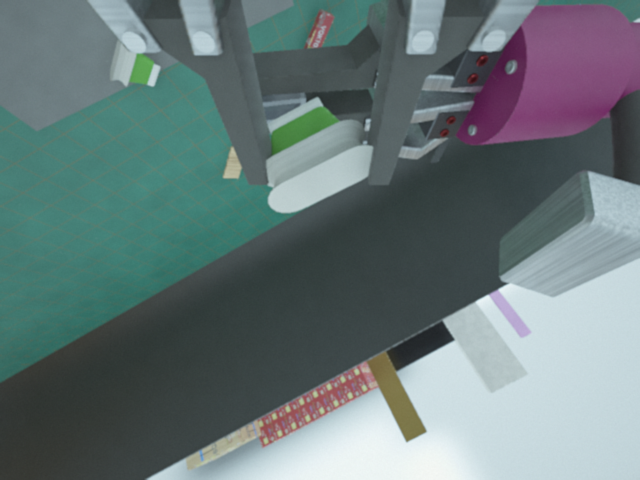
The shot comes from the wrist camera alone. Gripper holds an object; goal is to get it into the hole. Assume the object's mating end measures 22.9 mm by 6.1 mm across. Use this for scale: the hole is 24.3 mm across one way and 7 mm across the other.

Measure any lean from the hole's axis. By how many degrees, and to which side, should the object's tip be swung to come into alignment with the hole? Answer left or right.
10 degrees, right
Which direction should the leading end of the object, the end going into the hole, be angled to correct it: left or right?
right
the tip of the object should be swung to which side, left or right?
right
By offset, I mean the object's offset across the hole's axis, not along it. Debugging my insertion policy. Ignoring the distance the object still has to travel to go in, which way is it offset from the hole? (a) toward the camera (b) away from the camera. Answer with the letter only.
a
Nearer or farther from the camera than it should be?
nearer
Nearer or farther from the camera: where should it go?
farther
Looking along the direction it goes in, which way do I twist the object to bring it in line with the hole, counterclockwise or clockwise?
Twist it 18° clockwise.
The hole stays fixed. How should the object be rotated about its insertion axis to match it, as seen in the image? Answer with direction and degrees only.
clockwise 18 degrees
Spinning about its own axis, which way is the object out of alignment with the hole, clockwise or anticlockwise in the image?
It's out anticlockwise.
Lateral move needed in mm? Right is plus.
-8.8 mm
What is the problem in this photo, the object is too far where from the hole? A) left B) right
B
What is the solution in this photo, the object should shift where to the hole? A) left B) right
A
